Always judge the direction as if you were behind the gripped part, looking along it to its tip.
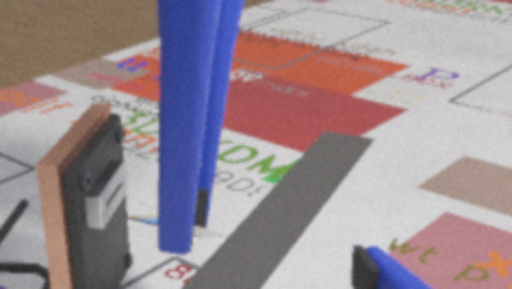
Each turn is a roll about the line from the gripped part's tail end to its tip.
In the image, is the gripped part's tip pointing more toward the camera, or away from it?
Away
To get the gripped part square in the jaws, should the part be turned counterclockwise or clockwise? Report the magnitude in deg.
7 degrees counterclockwise
